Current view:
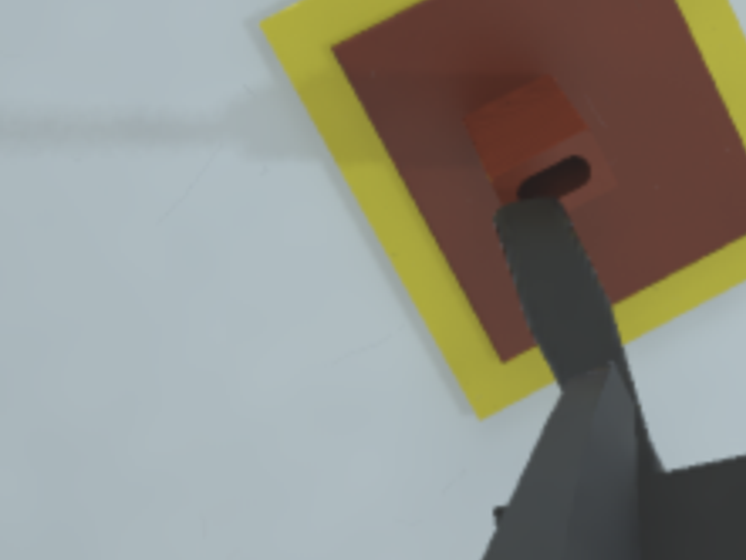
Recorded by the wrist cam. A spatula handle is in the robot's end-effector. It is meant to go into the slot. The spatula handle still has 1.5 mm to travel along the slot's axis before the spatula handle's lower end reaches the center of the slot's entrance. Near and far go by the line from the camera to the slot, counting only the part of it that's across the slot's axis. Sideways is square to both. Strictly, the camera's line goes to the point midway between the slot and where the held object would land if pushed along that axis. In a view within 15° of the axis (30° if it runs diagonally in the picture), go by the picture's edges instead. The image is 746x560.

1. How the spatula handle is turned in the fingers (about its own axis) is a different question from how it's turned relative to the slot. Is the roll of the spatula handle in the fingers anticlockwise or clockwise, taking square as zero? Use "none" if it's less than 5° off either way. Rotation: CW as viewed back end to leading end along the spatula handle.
clockwise
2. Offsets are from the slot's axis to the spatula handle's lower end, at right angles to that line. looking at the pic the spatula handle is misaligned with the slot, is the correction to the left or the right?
to the right
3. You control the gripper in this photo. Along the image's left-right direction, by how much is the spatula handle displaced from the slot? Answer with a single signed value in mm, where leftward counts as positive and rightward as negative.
+5.9 mm
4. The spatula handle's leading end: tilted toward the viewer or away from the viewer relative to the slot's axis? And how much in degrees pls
away, 1°
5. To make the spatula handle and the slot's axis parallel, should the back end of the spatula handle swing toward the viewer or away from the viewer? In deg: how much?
away, 1°
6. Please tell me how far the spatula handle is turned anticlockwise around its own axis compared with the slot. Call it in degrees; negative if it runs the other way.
-17
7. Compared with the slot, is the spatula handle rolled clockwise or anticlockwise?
clockwise
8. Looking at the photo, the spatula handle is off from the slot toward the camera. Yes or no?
No
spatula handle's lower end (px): [525, 207]
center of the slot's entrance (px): [554, 182]
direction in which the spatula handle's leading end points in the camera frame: [-0.17, -0.22, 0.96]
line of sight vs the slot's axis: 18°
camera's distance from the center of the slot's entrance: 27.2 cm
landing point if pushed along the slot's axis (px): [524, 204]
